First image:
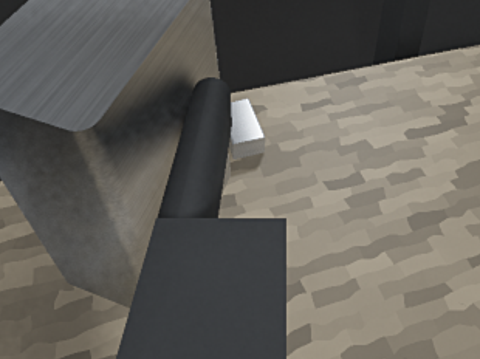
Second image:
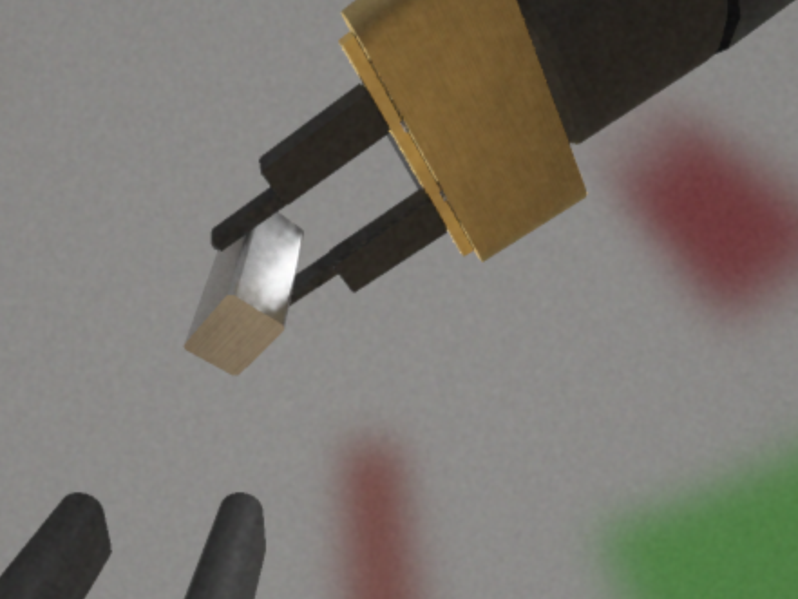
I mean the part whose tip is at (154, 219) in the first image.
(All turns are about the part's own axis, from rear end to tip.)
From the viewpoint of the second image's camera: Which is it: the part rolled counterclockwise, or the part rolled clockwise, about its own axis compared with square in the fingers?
counterclockwise
